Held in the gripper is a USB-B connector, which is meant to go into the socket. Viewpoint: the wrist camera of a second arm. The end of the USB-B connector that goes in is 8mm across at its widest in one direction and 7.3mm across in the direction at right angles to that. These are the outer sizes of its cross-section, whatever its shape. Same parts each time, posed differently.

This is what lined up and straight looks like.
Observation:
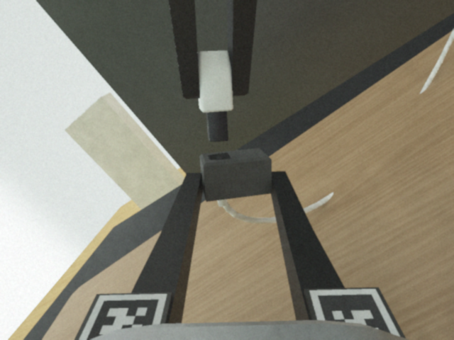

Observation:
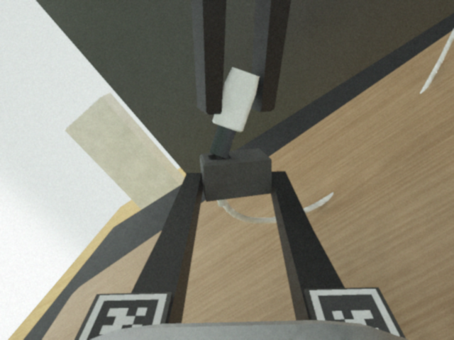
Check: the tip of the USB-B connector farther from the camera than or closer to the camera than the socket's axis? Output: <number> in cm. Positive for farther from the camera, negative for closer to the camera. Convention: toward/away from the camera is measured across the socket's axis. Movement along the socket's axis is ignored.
-0.23
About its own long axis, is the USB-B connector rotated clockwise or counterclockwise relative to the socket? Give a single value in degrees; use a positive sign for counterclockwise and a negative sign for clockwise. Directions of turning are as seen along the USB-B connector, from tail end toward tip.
-15.8
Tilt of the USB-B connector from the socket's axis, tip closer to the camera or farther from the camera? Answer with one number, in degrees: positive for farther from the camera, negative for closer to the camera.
-1.5
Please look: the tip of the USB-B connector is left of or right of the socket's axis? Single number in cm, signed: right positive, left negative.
-0.01
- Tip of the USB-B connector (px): [218, 154]
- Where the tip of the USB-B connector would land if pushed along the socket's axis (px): [218, 158]

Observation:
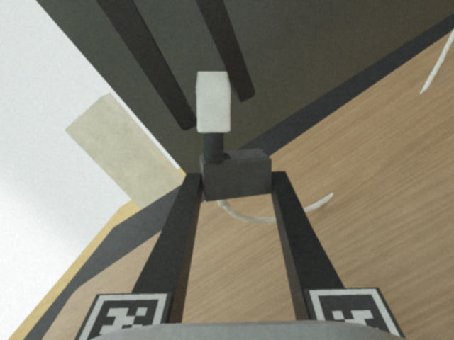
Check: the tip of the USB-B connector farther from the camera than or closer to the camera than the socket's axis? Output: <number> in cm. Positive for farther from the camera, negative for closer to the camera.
-0.53
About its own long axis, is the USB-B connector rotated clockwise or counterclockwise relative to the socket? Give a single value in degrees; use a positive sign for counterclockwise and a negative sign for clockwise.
-4.2
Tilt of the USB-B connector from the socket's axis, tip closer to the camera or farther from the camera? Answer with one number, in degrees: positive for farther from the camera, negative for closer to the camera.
-0.5
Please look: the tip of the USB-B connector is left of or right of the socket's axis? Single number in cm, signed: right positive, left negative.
-0.22
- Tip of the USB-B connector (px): [213, 159]
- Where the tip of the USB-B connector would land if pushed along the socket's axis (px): [213, 160]

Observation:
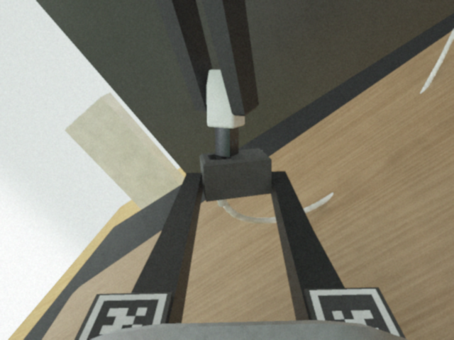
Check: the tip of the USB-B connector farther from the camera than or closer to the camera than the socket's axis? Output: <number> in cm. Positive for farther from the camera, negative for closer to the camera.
+0.04
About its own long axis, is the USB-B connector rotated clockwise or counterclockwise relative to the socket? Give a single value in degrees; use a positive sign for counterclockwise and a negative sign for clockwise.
-37.0
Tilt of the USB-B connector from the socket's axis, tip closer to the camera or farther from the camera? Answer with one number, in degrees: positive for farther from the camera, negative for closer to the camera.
-2.8
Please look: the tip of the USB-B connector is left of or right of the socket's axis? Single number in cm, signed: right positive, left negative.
+0.31
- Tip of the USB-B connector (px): [226, 154]
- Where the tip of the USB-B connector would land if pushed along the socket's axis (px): [226, 155]

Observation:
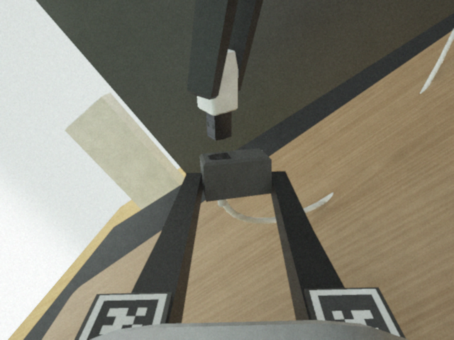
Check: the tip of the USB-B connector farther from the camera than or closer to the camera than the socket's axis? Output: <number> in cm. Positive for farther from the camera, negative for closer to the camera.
+0.22
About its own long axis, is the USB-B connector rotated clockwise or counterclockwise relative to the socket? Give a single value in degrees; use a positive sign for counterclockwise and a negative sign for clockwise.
+26.2
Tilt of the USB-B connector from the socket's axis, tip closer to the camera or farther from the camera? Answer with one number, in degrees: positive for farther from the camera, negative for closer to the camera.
+13.9
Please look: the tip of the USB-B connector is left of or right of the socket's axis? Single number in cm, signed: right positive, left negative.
+0.04
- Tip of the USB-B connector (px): [218, 136]
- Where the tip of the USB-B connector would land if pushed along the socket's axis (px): [219, 155]

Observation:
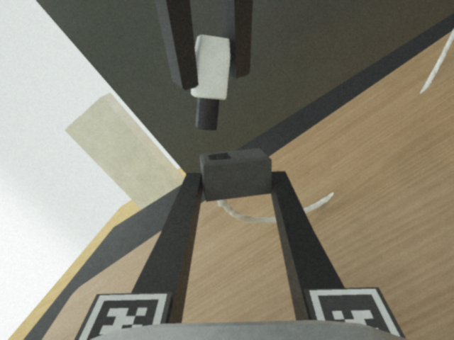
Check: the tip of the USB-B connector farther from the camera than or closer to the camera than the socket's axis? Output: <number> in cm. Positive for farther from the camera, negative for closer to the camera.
-0.08
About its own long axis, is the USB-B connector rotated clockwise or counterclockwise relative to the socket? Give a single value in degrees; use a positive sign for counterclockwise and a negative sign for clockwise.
+4.1
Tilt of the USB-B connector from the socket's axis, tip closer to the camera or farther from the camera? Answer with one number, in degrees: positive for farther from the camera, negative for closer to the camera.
-1.4
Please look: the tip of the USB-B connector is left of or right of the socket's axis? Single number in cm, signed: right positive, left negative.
-0.45
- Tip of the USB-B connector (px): [205, 128]
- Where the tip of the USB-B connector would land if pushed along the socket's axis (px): [208, 157]

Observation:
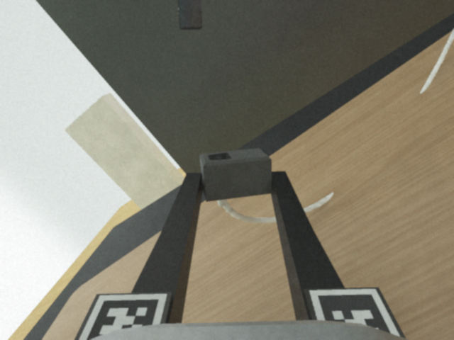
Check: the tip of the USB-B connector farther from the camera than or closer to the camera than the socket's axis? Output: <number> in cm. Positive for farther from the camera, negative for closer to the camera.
-0.49
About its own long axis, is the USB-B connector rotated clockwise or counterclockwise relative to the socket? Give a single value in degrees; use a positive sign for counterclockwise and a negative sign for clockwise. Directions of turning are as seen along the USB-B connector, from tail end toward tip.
0.0
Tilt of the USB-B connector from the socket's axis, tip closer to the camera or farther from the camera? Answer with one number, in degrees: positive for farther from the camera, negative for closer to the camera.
+2.4
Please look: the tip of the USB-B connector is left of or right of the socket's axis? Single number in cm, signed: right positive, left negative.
-0.69
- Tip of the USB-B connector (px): [190, 28]
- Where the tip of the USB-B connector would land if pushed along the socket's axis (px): [202, 161]

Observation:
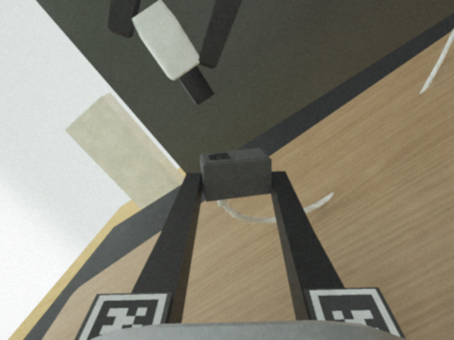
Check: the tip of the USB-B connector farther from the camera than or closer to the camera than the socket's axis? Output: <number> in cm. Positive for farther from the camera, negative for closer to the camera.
-0.60
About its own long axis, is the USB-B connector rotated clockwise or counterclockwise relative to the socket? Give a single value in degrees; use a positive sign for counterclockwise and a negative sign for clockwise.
+6.8
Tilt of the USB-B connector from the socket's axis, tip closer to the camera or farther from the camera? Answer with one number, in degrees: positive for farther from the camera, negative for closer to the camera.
+13.3
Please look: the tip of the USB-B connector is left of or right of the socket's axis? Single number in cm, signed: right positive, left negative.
-0.42
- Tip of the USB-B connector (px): [203, 98]
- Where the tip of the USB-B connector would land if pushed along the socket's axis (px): [208, 161]
